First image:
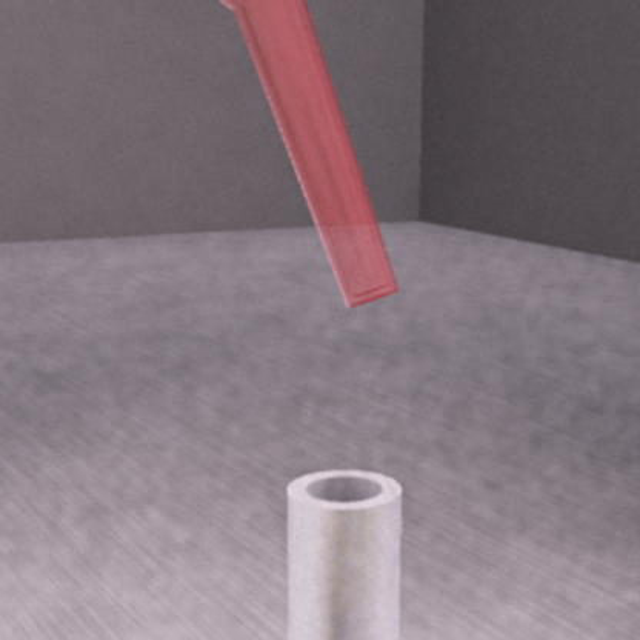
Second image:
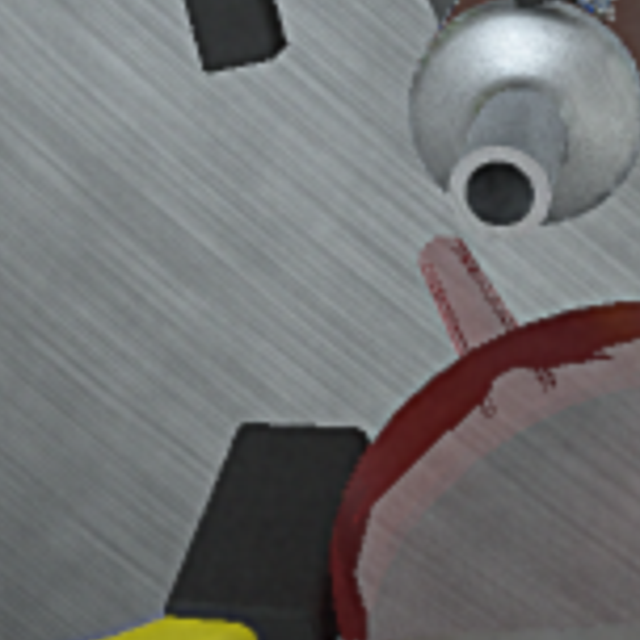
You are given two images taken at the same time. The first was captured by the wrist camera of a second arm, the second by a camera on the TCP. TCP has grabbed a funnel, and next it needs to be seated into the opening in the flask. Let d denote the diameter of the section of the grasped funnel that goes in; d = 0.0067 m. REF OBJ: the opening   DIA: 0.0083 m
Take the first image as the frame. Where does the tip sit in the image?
[373, 298]
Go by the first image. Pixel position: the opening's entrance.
[344, 489]
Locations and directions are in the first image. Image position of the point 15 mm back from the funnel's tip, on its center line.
[322, 153]
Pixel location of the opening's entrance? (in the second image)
[499, 194]
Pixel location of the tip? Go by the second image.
[444, 259]
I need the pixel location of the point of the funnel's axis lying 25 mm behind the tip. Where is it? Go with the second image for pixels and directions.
[503, 368]
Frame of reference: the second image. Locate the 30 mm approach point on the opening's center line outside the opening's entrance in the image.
[462, 305]
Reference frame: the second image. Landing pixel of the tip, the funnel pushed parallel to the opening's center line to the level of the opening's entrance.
[472, 187]
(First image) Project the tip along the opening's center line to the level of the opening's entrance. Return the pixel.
[371, 494]
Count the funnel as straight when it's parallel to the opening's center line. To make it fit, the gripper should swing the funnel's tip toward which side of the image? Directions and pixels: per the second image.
Right
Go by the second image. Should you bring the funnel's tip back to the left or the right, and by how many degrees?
The right, 20°
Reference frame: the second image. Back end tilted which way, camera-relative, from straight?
Toward the camera.
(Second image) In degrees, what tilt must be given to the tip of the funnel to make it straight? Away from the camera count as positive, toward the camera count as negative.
-7°
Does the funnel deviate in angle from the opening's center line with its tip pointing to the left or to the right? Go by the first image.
right
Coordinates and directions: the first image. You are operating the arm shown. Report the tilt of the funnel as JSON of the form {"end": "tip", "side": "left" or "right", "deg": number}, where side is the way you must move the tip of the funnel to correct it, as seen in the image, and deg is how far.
{"end": "tip", "side": "left", "deg": 20}
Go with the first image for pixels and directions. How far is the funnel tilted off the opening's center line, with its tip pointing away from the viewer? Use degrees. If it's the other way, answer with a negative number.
-6
